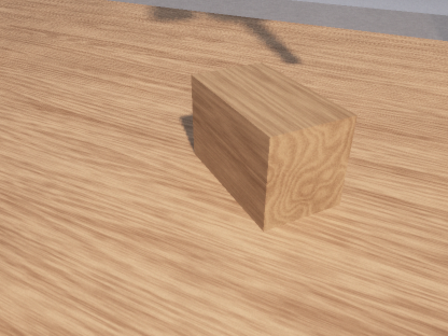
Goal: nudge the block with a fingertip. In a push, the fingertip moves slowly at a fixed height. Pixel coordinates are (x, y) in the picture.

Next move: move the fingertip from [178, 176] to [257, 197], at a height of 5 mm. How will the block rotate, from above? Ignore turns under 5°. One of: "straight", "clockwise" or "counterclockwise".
counterclockwise
